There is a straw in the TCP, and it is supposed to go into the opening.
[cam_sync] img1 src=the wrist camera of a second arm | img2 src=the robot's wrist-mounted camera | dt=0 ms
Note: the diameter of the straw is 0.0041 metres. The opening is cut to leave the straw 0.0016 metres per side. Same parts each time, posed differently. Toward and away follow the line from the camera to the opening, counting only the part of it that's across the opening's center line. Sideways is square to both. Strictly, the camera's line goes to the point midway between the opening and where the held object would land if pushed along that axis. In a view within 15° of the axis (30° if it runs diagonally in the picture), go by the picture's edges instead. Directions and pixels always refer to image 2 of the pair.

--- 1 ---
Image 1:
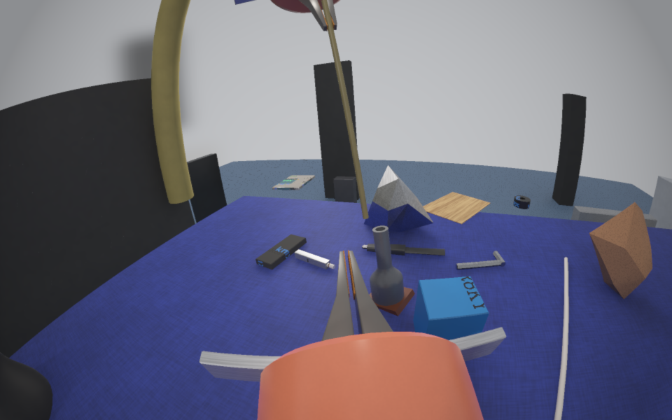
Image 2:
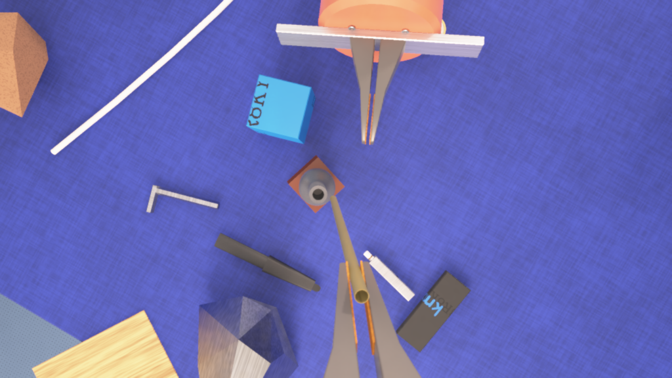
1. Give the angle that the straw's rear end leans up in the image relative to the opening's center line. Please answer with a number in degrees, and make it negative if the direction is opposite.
-3

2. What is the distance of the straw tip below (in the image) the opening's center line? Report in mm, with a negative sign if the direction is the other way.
2

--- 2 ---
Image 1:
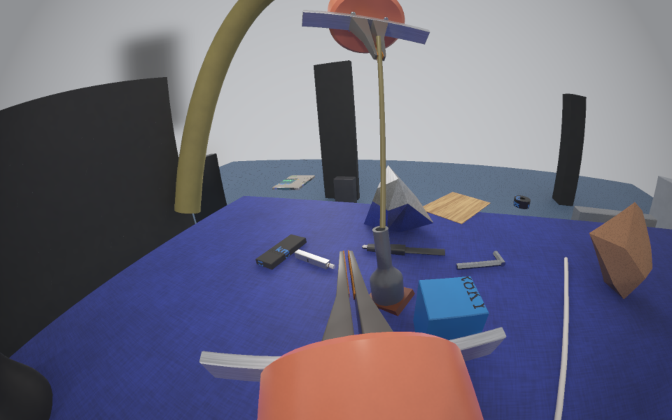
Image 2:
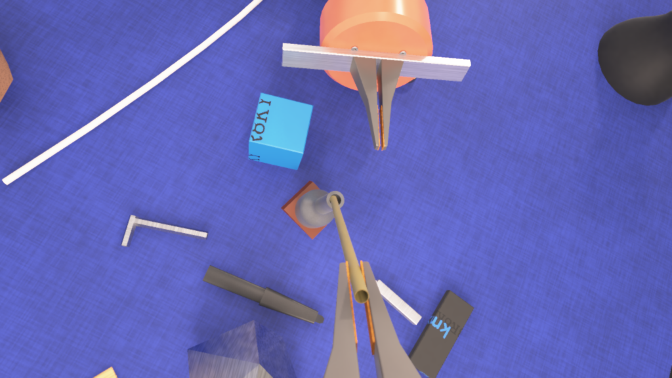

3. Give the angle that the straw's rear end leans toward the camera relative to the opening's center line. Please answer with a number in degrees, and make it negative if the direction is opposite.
19

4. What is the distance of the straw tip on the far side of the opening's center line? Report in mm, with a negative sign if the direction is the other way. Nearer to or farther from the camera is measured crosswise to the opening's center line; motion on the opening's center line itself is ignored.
-1

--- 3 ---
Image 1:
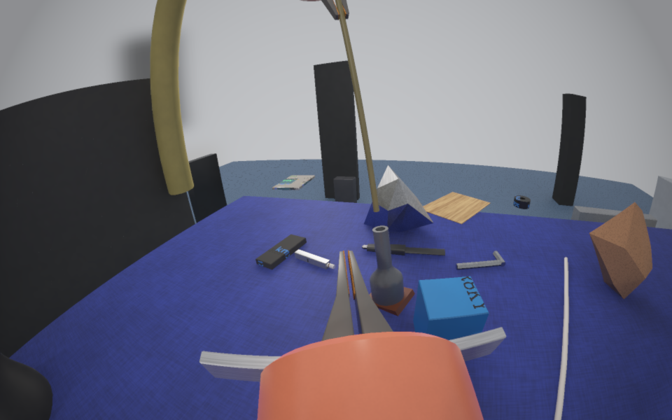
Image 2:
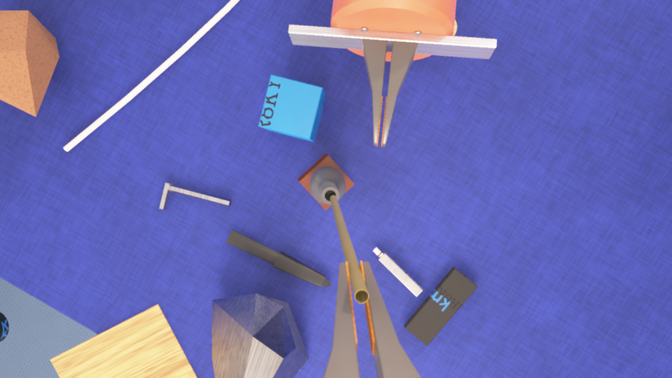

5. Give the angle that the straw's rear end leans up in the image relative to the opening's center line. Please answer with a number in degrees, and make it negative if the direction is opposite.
0

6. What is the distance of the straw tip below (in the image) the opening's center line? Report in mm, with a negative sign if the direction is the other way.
-1
